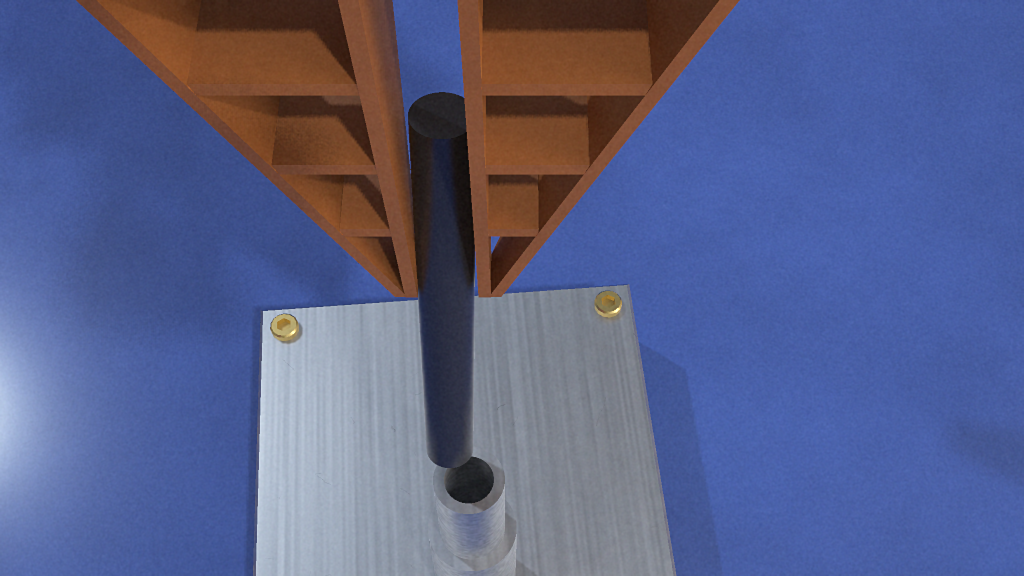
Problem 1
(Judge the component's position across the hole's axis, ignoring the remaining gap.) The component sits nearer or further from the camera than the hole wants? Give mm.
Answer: Further, 3.1 mm.
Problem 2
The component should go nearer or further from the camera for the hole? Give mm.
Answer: Nearer, 3.1 mm.
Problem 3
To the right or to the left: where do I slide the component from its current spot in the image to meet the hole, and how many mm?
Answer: To the right, 2.5 mm
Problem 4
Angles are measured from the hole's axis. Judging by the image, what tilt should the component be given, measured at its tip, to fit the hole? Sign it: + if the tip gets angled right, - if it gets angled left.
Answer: 2.1°
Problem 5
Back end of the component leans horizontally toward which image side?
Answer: Right
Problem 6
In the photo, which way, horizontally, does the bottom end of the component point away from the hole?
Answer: Left
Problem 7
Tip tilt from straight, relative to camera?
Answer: 7.2° toward the camera.
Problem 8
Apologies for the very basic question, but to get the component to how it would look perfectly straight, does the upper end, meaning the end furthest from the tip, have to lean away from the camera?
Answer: No
